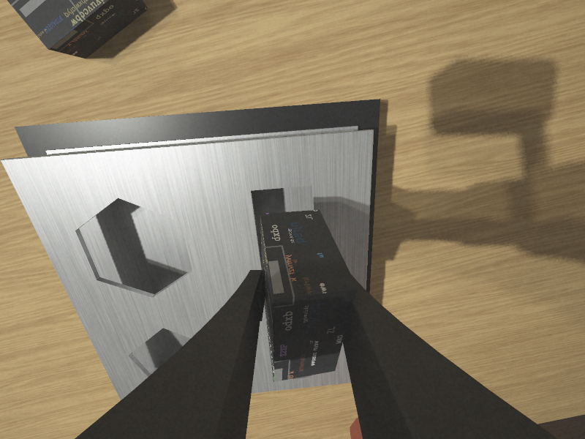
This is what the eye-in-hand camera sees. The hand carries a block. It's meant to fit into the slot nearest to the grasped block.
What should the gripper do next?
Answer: Tilt the block's tail end 6.3 degrees left and 12.8 degrees toward the camera, pivoting on its leading end. Roll it 4.8 degrees counterclockwise, as seen from its tail end. Then slide it straight in.
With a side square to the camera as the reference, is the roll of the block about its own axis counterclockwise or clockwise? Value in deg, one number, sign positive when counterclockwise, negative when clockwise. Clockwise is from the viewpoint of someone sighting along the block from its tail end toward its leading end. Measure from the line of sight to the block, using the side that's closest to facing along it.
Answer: -12.2
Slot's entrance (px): (286, 238)
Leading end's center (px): (288, 255)
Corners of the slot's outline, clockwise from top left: (250, 190), (312, 185), (316, 279), (263, 284)
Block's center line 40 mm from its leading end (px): (304, 321)
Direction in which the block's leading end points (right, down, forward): [-0.18, -0.57, 0.80]
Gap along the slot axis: 18.4 mm
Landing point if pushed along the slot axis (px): (286, 239)
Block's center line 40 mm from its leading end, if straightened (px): (293, 307)
